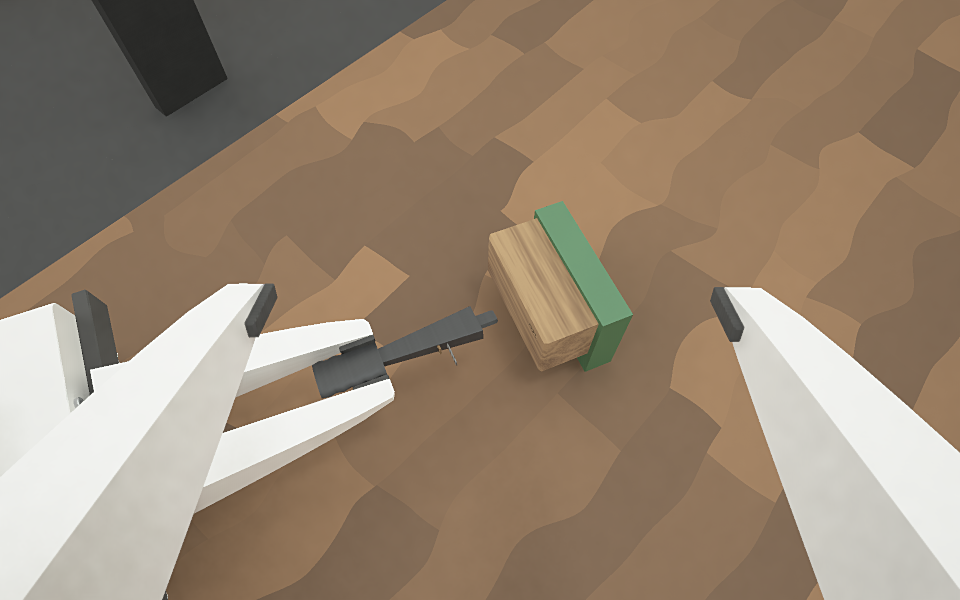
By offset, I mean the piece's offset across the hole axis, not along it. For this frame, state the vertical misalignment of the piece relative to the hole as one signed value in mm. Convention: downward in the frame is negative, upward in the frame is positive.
+11.7 mm
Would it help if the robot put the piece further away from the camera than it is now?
Yes
